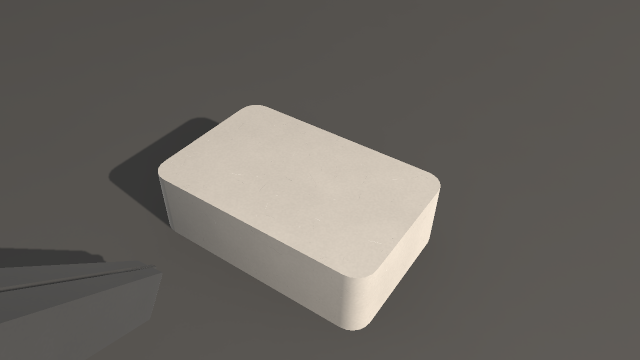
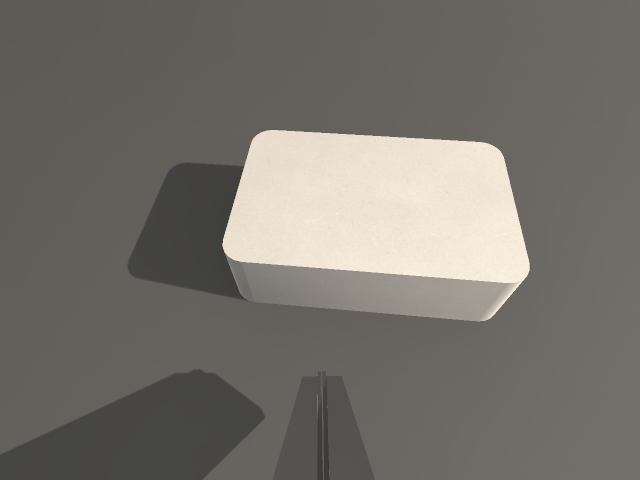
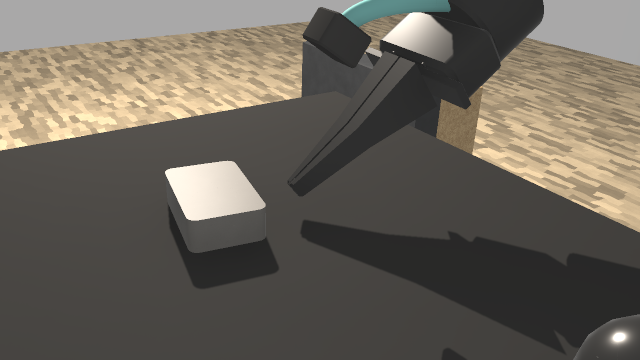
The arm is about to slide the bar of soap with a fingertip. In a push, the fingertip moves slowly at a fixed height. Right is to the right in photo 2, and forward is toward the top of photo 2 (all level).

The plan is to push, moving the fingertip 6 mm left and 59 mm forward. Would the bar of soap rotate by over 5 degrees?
Yes.
